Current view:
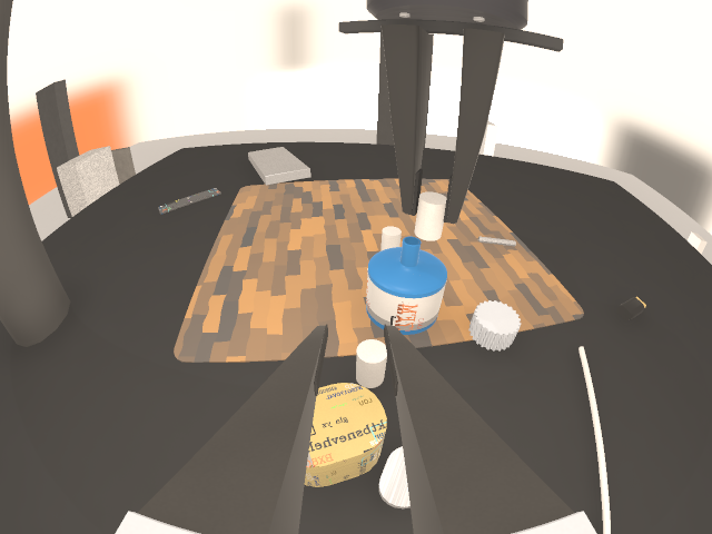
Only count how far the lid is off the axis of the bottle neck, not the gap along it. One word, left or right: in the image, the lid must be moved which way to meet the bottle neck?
left
